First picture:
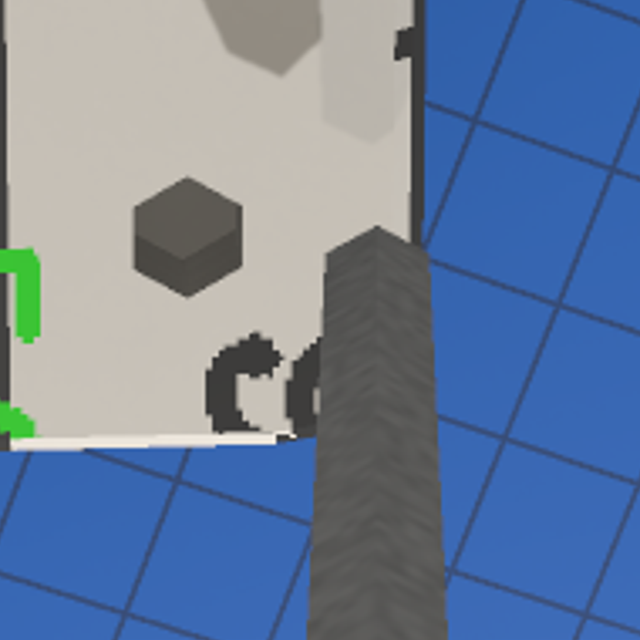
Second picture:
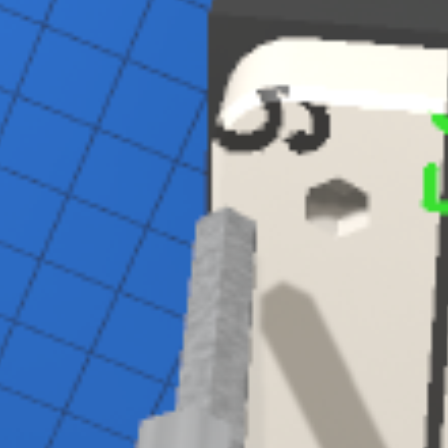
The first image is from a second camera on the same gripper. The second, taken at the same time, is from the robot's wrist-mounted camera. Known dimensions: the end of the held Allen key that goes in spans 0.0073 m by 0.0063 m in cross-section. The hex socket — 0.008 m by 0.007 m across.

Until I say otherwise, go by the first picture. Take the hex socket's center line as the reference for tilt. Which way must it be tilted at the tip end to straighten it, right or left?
left

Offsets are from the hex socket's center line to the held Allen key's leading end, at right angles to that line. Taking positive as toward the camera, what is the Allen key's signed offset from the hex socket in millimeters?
-3 mm

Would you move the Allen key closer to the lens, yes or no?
Yes

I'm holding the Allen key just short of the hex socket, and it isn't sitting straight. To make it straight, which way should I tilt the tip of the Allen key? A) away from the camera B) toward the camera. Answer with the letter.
A

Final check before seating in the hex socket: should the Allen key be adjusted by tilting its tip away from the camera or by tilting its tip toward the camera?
It should be adjusted by tilting its tip 3° away from the camera.

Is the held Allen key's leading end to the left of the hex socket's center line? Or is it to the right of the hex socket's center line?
Right
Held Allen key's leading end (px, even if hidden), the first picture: (377, 279)
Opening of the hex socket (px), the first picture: (187, 237)
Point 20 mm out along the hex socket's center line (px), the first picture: (200, 334)
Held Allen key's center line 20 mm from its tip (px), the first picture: (377, 412)
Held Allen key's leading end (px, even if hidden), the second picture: (226, 234)
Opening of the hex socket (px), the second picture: (337, 207)
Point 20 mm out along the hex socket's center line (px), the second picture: (319, 315)
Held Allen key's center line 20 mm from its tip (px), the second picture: (217, 336)
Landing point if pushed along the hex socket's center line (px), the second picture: (236, 194)
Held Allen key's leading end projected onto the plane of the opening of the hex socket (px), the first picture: (364, 243)
